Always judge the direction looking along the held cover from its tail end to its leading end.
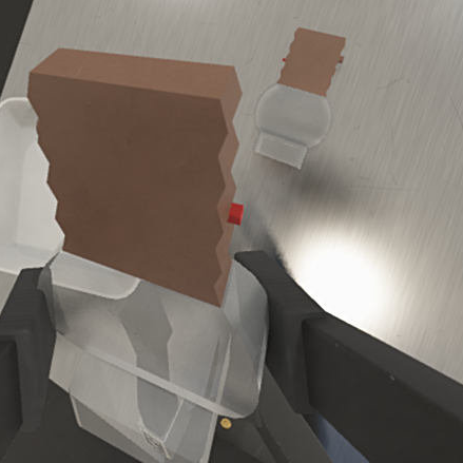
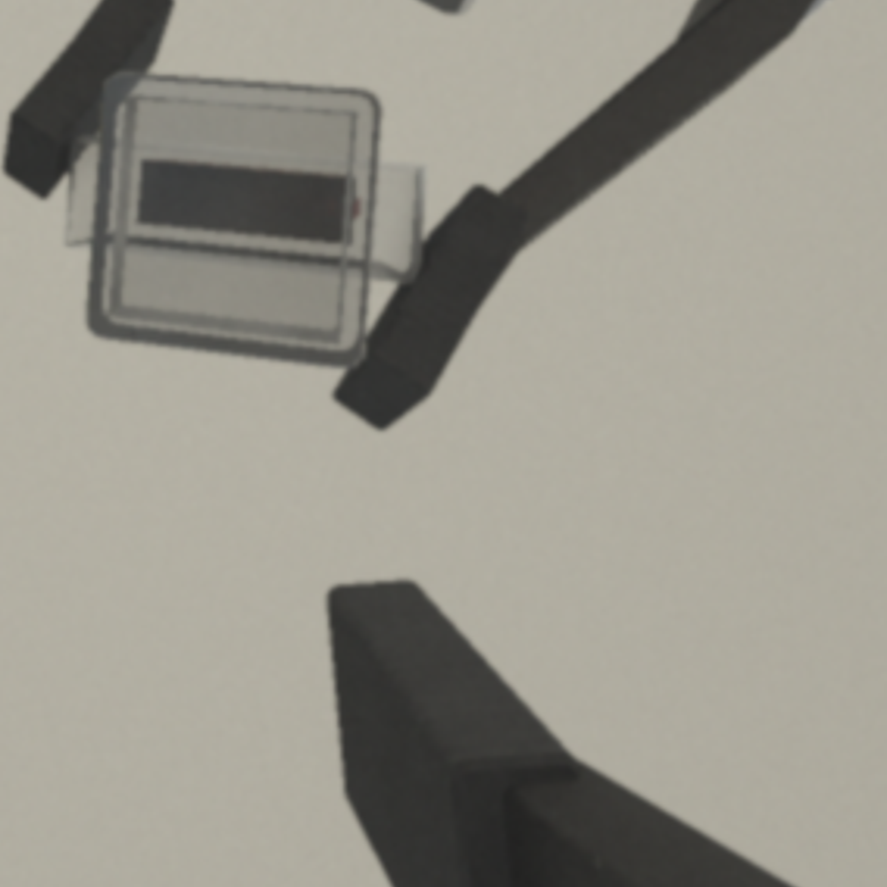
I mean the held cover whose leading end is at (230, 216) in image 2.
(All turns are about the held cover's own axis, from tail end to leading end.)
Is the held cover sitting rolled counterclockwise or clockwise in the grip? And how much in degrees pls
Clockwise, 28°
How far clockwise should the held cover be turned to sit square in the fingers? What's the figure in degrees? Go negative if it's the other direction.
-28
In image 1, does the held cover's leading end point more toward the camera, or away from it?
Away
